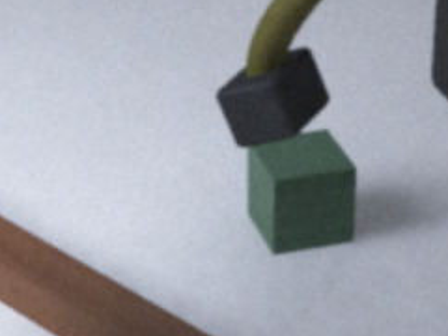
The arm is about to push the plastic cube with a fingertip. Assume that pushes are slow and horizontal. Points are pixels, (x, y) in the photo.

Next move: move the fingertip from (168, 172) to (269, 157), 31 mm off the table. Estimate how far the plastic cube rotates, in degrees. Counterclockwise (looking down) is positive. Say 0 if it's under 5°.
-21
